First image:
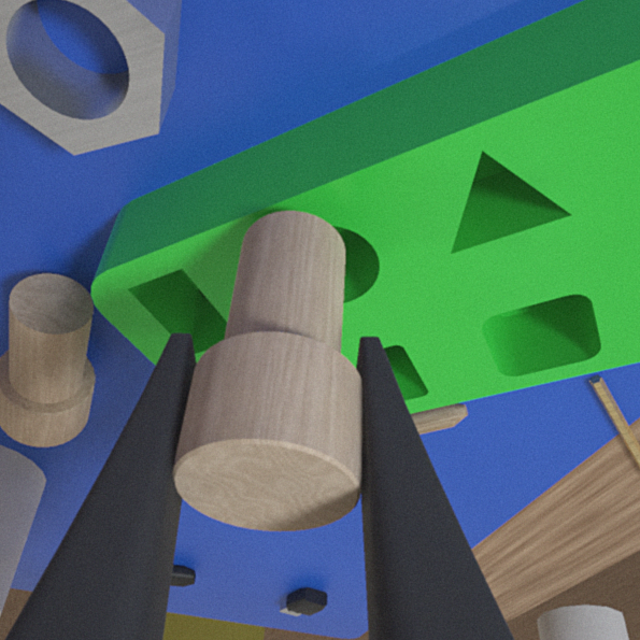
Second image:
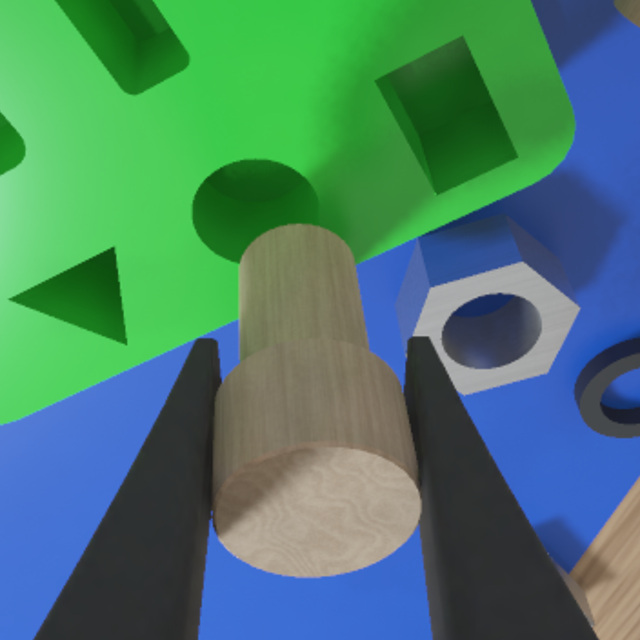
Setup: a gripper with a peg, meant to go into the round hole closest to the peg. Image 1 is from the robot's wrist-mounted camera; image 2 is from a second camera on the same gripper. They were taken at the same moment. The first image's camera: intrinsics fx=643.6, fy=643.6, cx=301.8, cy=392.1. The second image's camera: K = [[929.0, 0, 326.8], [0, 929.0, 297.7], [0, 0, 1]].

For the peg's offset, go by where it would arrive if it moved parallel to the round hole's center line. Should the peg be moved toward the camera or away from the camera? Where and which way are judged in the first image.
away from the camera
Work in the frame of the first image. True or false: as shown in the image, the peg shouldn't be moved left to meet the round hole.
True
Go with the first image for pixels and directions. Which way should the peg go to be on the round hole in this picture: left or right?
right
